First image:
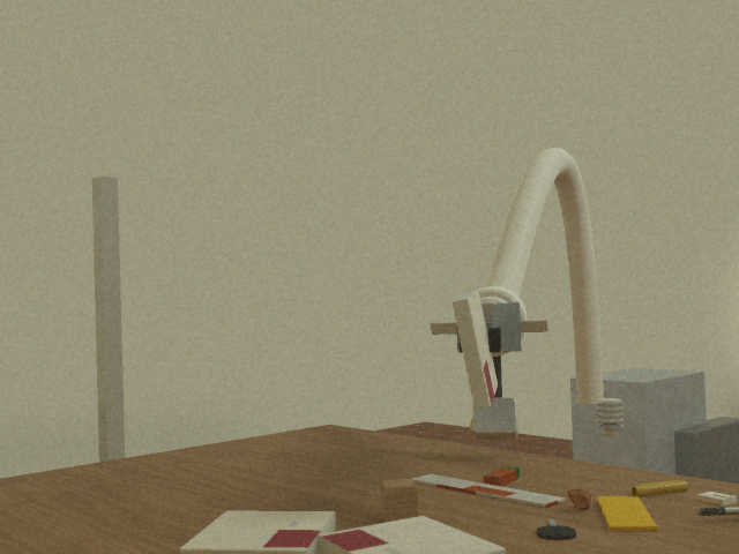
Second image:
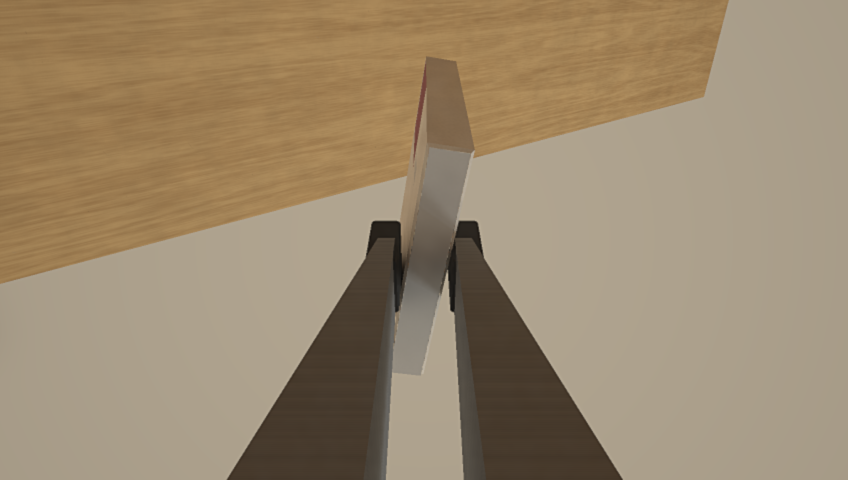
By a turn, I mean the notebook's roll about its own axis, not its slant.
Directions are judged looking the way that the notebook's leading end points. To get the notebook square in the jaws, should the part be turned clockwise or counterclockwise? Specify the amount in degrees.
counterclockwise, 9.3°
